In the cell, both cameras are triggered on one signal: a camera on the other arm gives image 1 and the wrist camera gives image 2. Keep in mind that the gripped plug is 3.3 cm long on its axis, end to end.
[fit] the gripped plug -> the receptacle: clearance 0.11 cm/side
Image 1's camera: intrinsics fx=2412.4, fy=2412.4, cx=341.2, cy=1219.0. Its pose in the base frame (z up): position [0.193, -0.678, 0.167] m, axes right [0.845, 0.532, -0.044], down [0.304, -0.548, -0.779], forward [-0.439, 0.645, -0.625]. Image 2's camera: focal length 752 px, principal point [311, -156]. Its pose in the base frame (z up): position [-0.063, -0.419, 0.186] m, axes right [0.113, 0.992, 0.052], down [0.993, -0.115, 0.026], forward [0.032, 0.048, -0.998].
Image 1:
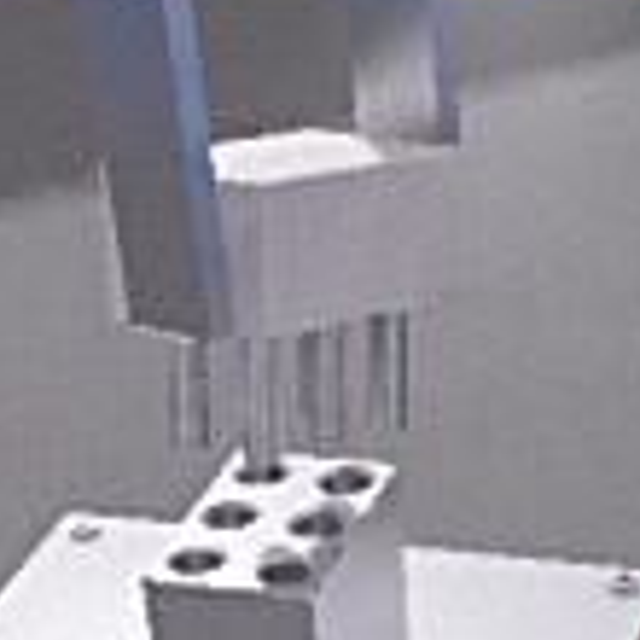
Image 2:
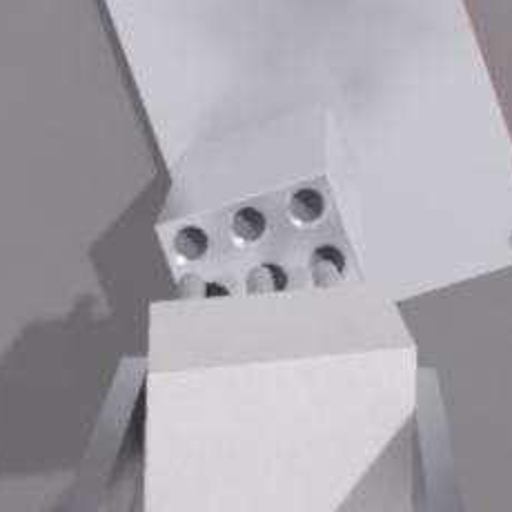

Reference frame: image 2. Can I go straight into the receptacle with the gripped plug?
No. Swing the gripped plug's back end 11.6° to the left and 6.7° away from the viewer, pivoting on its leading end. Roll it 21.0° anticlockwise, as seen from its back end. Shift the gripped plug 1.6 mm to the left and 3.2 mm toward the viewer. Then guide it straight in.
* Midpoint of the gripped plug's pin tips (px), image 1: [290, 435]
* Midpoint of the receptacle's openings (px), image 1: [272, 519]
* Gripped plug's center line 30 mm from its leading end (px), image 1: [287, 178]
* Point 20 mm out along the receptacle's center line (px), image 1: [257, 371]
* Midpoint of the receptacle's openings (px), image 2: [258, 254]
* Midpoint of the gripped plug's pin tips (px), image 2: [257, 313]
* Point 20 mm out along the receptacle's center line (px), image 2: [246, 326]
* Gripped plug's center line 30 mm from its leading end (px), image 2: [281, 441]
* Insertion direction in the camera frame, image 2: [0.04, -0.06, 1.00]
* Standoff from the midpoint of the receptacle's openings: 11.9 mm
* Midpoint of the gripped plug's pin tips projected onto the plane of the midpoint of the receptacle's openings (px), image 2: [264, 272]
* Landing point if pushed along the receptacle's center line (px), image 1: [298, 522]
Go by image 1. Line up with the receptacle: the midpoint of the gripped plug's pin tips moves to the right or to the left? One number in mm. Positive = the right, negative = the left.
-3.3
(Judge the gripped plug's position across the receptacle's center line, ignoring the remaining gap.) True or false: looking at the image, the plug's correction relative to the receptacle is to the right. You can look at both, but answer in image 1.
False
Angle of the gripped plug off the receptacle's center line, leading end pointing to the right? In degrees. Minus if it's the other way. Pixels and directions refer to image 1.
-4.9
